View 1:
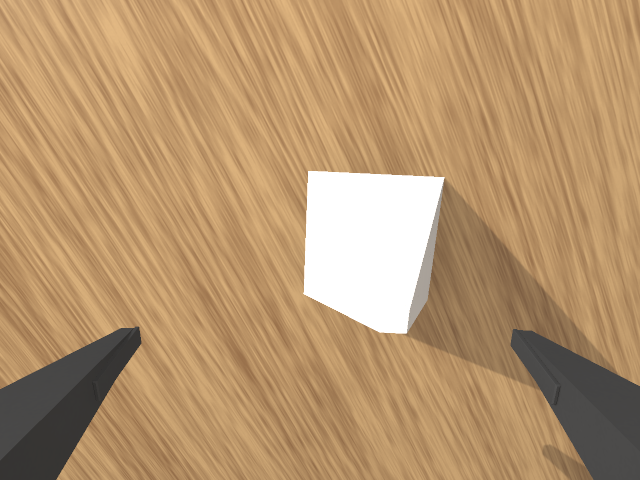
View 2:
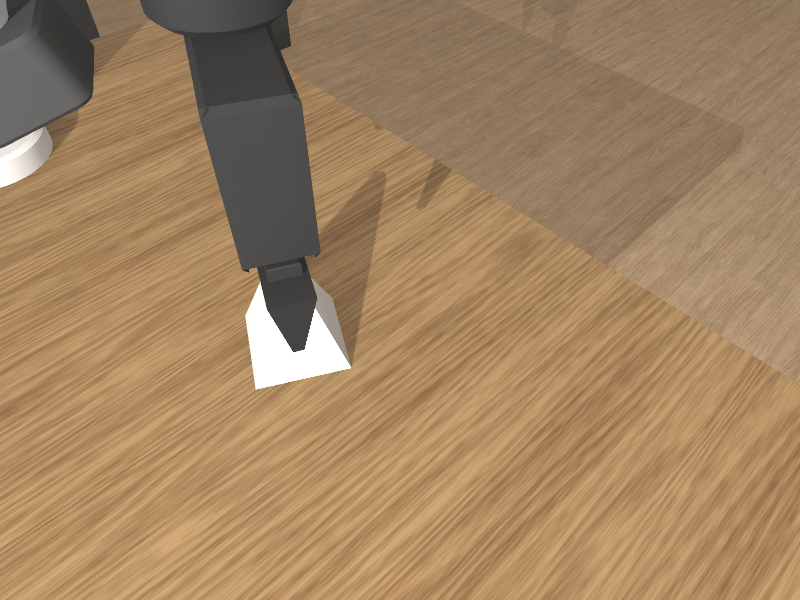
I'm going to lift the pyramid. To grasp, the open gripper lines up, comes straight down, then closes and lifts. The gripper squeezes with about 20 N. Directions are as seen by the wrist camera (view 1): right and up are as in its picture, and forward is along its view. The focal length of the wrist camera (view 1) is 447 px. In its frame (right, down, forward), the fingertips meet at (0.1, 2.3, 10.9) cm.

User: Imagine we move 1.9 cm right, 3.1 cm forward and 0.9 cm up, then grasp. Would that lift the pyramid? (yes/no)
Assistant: yes

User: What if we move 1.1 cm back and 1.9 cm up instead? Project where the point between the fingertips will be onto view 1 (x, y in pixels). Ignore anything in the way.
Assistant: (327, 258)

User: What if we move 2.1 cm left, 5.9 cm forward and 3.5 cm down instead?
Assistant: (266, 394)

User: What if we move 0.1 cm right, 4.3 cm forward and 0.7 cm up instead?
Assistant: (326, 286)

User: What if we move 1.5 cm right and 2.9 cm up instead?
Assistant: (387, 217)

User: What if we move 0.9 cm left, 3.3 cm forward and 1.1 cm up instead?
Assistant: (297, 277)

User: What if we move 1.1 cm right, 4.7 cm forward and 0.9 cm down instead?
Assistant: (353, 332)

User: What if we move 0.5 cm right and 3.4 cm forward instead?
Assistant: (339, 313)
